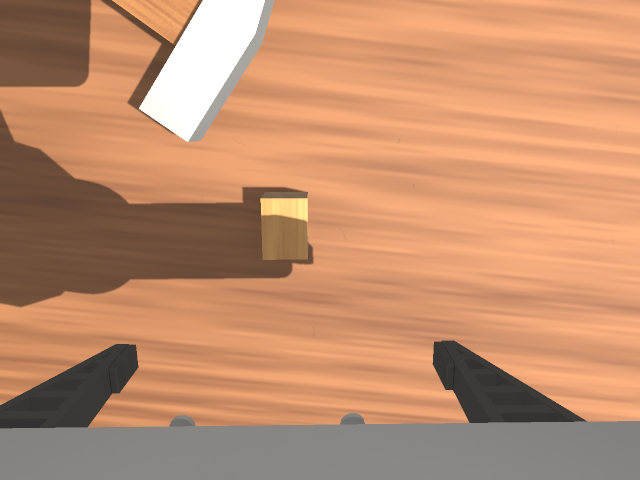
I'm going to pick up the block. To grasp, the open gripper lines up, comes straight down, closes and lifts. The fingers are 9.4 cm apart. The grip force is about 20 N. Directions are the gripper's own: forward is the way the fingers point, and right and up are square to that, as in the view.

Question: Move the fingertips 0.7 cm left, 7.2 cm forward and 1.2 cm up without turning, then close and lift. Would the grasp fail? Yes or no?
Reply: No

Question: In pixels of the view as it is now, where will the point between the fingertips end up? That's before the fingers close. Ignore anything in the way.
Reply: [278, 255]

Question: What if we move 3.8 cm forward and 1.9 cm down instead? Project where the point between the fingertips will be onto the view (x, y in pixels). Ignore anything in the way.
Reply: [292, 351]

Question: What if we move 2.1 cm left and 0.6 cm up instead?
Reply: [219, 336]

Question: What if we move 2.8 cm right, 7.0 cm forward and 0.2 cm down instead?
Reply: [354, 285]

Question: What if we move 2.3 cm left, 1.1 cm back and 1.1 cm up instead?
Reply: [201, 339]

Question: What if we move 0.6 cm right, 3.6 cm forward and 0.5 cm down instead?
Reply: [305, 322]

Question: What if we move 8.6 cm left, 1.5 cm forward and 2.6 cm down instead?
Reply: [52, 403]
